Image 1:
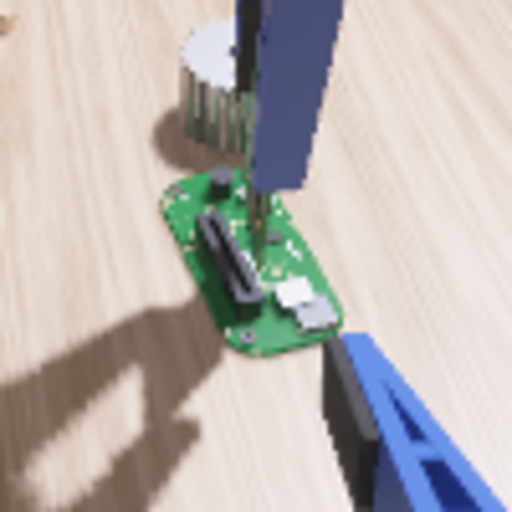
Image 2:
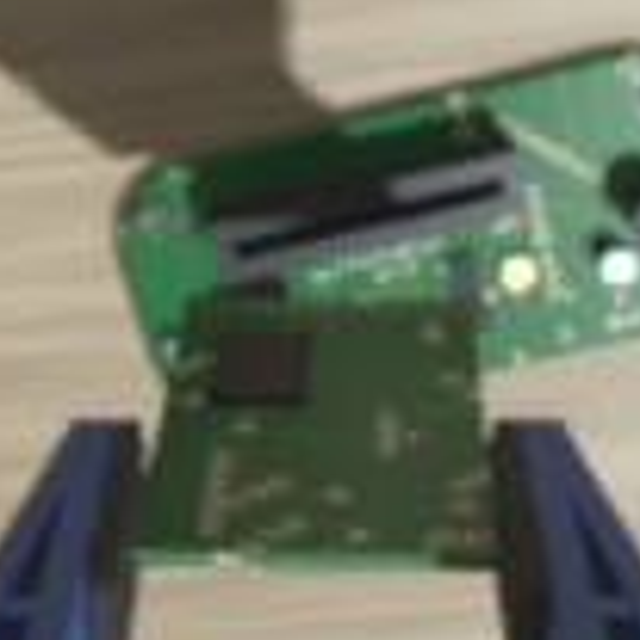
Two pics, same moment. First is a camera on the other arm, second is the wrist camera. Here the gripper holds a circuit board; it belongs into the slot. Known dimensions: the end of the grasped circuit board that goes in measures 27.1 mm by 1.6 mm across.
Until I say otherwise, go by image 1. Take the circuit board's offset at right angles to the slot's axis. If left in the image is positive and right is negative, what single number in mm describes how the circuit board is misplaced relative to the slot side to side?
-4.8 mm

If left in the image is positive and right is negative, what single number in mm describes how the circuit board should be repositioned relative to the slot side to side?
+4.8 mm

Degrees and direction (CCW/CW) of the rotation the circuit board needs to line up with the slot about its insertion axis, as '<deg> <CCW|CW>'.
15 CCW

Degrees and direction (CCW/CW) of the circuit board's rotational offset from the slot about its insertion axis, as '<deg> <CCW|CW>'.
15 CW

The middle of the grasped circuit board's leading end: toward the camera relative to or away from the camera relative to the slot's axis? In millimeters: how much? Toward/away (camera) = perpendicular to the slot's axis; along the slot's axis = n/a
2.9 mm toward

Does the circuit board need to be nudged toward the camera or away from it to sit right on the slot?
Away from it
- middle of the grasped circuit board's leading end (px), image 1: (251, 231)
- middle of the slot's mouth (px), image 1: (229, 254)
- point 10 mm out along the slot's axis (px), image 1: (231, 226)
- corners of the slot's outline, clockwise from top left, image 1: (206, 218), (214, 216), (254, 293), (245, 295)
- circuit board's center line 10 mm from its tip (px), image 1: (254, 201)
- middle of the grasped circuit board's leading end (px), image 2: (329, 304)
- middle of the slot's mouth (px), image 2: (367, 219)
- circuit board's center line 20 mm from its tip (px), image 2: (323, 398)
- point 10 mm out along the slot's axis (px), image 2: (368, 257)
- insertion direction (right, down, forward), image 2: [0.01, -0.41, 0.91]
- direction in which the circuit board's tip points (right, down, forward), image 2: [0.03, -0.42, 0.91]
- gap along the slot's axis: 11.6 mm
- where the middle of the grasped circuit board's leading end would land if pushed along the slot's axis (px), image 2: (329, 258)
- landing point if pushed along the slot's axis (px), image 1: (248, 264)

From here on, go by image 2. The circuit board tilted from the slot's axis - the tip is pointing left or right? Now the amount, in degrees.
1° right

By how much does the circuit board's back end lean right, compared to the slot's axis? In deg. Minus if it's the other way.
-1
